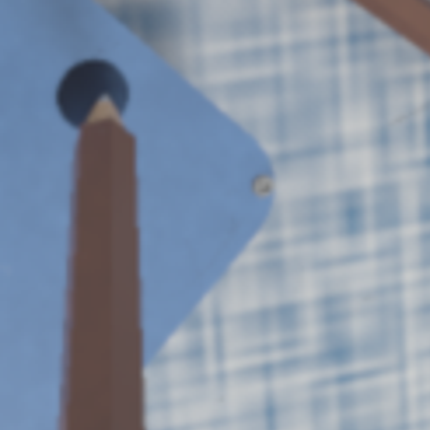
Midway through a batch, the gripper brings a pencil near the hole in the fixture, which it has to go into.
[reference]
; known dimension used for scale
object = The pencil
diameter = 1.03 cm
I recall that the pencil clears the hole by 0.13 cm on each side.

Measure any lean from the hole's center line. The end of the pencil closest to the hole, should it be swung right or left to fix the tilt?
It should be swung left.
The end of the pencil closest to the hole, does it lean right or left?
It leans right.
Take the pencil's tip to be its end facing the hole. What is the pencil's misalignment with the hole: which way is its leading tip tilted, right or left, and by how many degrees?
Right, 14 degrees
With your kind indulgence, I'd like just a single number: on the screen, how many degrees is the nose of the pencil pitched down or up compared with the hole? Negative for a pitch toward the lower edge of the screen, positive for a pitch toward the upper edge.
+14°
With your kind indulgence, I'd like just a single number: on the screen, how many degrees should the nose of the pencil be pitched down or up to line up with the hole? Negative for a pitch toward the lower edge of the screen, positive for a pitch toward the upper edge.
-14°
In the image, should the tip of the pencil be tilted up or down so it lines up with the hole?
down
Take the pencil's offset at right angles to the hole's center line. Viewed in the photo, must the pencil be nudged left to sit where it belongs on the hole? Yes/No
Yes
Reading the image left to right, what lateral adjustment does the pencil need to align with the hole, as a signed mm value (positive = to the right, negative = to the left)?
-1 mm
